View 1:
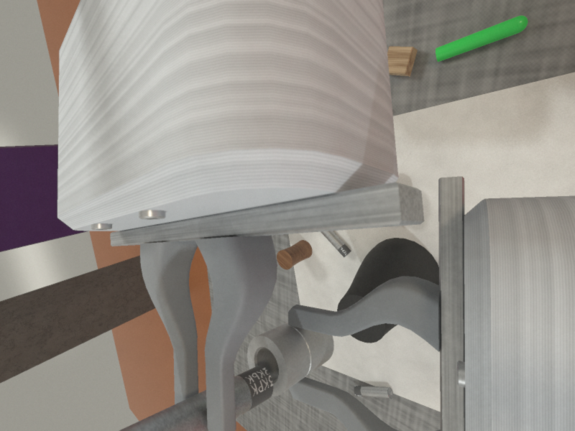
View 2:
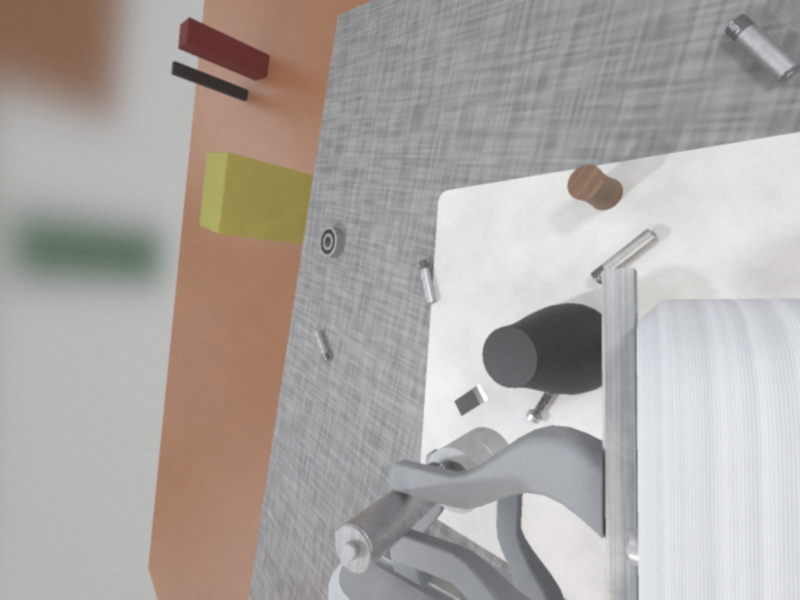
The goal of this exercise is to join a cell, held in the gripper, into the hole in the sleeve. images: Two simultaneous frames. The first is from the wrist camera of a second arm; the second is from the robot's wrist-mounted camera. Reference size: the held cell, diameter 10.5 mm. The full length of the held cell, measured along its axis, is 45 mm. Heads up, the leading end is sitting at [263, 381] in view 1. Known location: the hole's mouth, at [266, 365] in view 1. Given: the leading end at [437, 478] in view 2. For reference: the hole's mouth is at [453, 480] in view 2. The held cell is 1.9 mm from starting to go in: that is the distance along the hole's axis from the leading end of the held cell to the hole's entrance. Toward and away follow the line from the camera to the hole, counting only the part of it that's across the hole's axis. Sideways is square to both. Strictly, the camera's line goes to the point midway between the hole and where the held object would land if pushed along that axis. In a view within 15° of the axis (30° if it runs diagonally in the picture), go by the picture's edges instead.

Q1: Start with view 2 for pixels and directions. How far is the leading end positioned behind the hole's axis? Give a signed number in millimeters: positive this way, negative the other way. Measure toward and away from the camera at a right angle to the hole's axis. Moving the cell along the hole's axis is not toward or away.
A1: 3.5

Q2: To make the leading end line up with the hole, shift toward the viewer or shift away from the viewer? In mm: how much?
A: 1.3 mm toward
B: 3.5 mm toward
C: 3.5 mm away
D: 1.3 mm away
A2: B

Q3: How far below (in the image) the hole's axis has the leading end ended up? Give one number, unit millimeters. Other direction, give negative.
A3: -3.1

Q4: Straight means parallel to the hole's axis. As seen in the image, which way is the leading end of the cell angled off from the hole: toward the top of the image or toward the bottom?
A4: top

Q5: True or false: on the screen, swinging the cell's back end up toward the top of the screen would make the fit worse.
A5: False

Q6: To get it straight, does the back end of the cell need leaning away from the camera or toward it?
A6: Away from the camera
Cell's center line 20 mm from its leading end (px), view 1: [211, 409]
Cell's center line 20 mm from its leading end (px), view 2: [406, 504]
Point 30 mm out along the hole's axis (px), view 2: [400, 522]
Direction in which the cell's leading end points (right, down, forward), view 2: [0.51, 0.03, 0.86]
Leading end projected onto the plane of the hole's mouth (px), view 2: [440, 476]
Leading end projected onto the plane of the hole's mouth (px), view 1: [267, 379]

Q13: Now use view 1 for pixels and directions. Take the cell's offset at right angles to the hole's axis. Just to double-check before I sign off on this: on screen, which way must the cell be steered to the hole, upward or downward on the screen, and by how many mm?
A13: Upward, 4.0 mm
